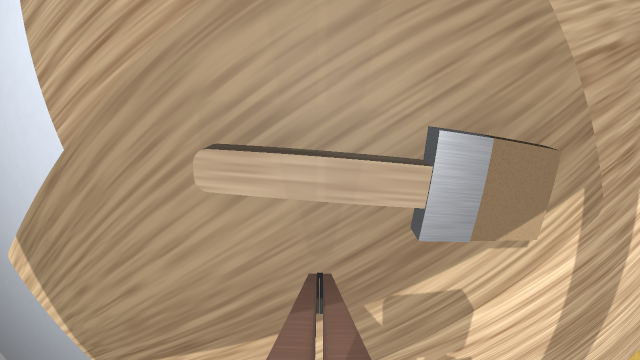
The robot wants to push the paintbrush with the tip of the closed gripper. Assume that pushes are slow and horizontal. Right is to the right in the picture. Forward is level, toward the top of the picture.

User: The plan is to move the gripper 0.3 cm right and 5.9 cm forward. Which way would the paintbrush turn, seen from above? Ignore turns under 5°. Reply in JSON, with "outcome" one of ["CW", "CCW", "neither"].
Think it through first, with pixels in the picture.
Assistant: The push goes from [319, 279] to [327, 154].
In the picture, it goes mostly up.
The center of mass is at [432, 184].
The push's line passes left of the center of mass.
Pushing up, left of the center of mass, turns it clockwise.
Answer: {"outcome": "CW"}
